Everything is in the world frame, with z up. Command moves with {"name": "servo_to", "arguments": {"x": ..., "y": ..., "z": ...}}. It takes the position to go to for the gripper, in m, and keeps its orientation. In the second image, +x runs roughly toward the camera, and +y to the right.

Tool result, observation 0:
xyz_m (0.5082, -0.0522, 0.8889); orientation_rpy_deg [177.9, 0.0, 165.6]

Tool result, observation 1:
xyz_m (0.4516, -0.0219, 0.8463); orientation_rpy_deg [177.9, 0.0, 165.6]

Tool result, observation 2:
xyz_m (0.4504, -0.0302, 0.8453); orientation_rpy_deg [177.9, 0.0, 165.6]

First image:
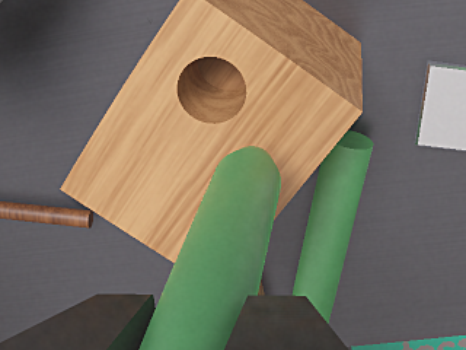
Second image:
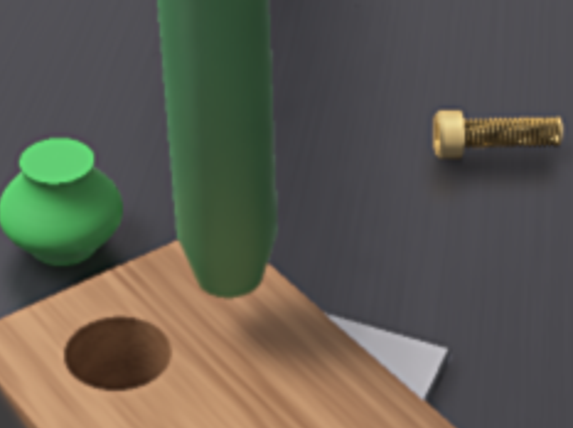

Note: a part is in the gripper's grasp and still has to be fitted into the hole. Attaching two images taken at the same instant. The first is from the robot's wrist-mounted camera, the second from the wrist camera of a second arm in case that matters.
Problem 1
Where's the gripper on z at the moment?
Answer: 0.8453
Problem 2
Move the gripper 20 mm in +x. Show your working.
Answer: Now at (0.4504, -0.0302, 0.8453)
Move by (0.0200, 0.0000, 0.0000)
x: 0.4504 + 0.0200 = 0.4704
y: -0.0302 + 0.0000 = -0.0302
z: 0.8453 + 0.0000 = 0.8453
Answer: {"name": "servo_to", "arguments": {"x": 0.4704, "y": -0.0302, "z": 0.8453}}
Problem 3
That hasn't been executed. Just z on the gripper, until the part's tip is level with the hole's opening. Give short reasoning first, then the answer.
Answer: Now at (0.4504, -0.0302, 0.8453)
Move by (0.0000, 0.0000, -0.0087)
x: 0.4504 + 0.0000 = 0.4504
y: -0.0302 + 0.0000 = -0.0302
z: 0.8453 - 0.0087 = 0.8366
Answer: {"name": "servo_to", "arguments": {"x": 0.4504, "y": -0.0302, "z": 0.8366}}
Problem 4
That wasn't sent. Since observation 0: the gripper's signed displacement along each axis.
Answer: (-0.0578, 0.0220, -0.0436)
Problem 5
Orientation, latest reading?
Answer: [177.9, 0.0, 165.6]
